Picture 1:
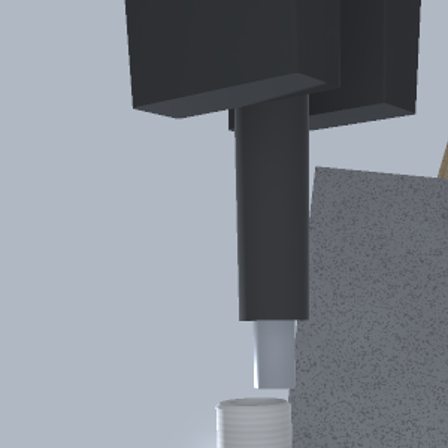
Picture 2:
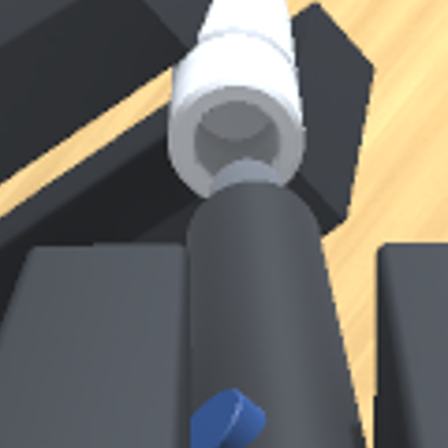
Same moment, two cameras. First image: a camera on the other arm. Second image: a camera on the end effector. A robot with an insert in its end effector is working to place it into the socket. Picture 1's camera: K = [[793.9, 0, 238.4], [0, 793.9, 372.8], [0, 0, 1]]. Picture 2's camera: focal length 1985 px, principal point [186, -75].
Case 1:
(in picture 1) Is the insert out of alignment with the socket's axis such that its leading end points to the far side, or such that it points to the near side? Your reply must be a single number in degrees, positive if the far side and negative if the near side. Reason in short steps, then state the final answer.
If it were straight, the insert would be seen about 84° from end-on
It's seen about 85° from end-on
Its rear end leans 85 - 84 = 1° to the far side, so its leading end points to the near side
Answer: -1
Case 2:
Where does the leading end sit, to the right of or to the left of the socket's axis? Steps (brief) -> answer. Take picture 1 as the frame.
Leading end at [274, 387], socket at [253, 401]
Gap along the axis ≈ 1.5 mm
Pushed straight in, it lands at [275, 402]
Its miss has a component of 21.9 px right
Scale that way ≈ 9.78 px/mm
Offset = 21.9 / 9.78 = 2.2 mm
Answer: right
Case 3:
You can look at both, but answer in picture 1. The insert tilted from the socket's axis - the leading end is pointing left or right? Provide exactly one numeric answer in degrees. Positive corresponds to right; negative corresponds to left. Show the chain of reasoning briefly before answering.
Leading end at [274, 387]
20 mm back along its center line: [272, 188]
If it were straight, that would be at [268, 187]
The difference has a component of 3.5 px right
At about 10.05 px/mm, that's 3.5 / 10.05 = 0.3 mm
Its rear end leans asin(0.3 / 20) = 1° that way, so its leading end points left
Answer: -1
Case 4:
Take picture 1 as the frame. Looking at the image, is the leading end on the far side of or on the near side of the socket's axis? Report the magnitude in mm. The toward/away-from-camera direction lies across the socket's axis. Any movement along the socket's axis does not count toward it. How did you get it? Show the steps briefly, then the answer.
Picture 1: leading end at [274, 387], socket at [253, 401]
Picture 2: leading end at [247, 193], socket at [236, 143]
Let g be the gap along the axis, d the offset away from picture 1's camera, and s the offset to the right in picture 1
s ≈ 2.2 mm
In picture 1 it looks 1.4 mm out along the axis: 0.99 g + 0.12 d = 1.4
In picture 2 it looks 0.5 mm across the axis (right is positive): 0.8 d + 0.6 s = 0.5
Solving: g = 1.5 mm, d = -1.0 mm
Answer: 1.0 mm to the near side
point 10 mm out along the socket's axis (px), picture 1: [250, 304]
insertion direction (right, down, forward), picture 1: [0.03, 1.00, 0.08]
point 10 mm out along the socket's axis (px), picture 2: [238, 214]
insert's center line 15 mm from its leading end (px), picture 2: [261, 312]
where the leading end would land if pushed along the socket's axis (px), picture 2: [246, 182]
